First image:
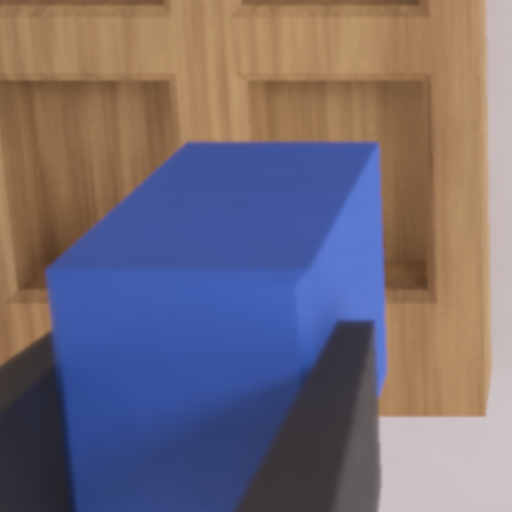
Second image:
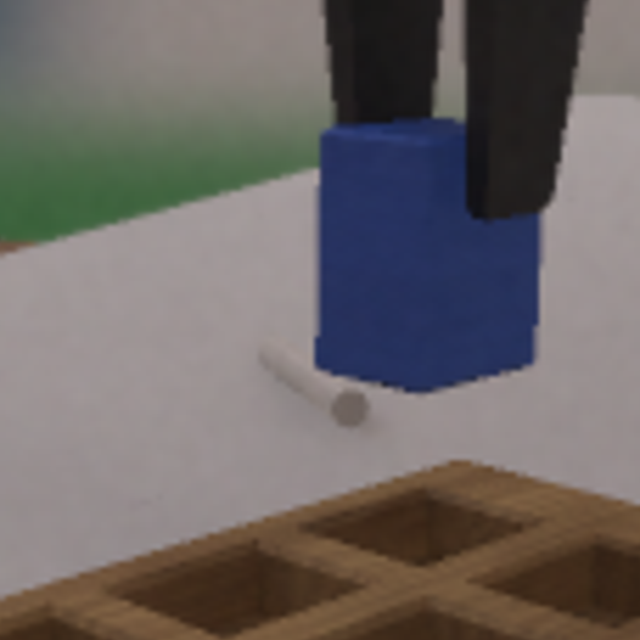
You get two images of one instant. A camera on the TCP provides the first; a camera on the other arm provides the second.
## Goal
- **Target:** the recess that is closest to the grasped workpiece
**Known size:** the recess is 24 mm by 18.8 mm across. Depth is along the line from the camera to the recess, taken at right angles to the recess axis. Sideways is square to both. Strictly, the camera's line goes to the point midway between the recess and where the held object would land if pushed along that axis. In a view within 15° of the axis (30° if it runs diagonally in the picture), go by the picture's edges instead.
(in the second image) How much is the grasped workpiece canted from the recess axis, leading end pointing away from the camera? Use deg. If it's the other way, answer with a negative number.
0.0
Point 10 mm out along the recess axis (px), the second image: [426, 447]
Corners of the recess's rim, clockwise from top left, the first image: [243, 83], [420, 83], [426, 294], [256, 294]
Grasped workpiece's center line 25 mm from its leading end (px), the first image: [208, 395]
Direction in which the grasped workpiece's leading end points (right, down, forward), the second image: [-0.01, 0.97, 0.24]
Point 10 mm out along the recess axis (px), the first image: [317, 224]
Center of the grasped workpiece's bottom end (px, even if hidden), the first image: [291, 255]
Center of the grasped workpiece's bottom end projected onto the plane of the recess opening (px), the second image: [421, 525]
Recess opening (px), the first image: [337, 191]
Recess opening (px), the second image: [424, 524]
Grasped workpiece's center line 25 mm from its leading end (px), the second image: [433, 167]
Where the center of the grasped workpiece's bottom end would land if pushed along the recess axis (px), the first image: [334, 183]
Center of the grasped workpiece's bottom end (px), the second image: [426, 370]
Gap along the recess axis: 20.1 mm
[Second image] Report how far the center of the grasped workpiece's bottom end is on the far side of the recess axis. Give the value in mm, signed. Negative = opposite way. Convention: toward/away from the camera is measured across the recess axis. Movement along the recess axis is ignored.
-0.8
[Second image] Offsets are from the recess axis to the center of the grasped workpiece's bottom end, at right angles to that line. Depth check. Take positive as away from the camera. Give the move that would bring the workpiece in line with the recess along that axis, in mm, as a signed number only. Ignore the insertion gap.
+0.8
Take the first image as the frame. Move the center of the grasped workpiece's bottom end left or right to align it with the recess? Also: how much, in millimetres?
Right, 0.6 mm
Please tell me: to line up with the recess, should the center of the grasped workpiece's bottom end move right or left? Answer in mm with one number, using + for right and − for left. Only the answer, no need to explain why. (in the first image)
0.6
